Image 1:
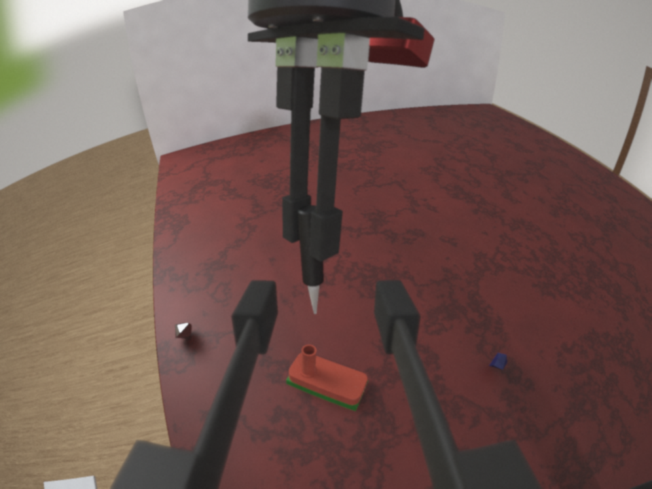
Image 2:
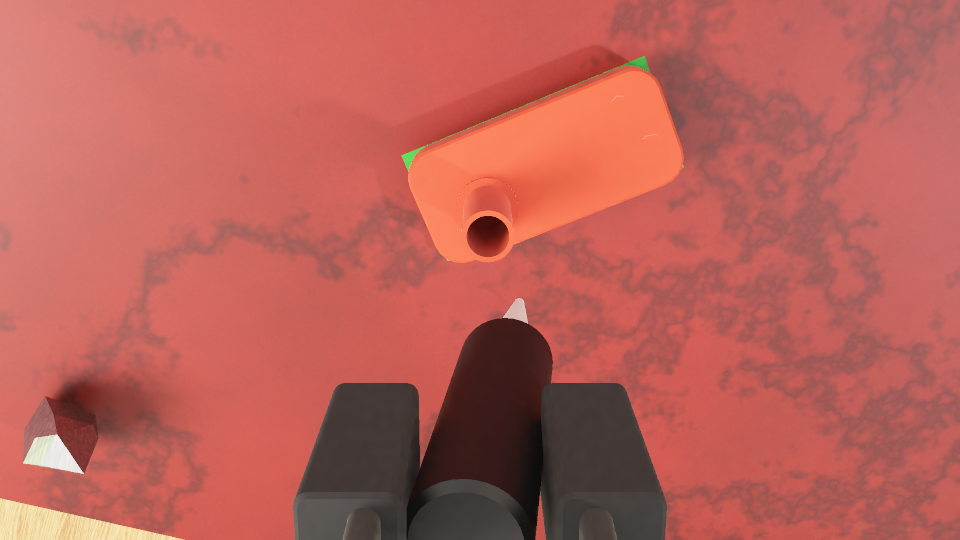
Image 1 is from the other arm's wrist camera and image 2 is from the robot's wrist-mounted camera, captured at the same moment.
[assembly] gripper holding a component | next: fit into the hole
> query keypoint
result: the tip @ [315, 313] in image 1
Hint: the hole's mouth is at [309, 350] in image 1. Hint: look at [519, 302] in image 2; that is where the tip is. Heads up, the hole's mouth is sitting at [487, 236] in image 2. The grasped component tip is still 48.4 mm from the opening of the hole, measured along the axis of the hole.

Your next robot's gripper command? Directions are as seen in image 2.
Swing the component's rear end 6 deg to the right, pivoting on its tip. Move the component 5 mm to the left. Then push it straight in.
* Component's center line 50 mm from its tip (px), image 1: [311, 253]
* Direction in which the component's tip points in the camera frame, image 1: [0.03, 0.89, 0.46]
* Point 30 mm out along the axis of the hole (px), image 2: [489, 273]
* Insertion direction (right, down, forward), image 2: [0.00, -0.28, 0.96]
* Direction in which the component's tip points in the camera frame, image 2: [0.11, -0.29, 0.95]
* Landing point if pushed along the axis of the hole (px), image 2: [511, 237]
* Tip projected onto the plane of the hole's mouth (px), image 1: [313, 354]

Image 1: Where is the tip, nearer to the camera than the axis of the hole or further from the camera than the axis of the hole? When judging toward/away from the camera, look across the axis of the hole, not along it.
Nearer

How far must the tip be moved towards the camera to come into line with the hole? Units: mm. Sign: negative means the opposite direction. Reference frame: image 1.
-4
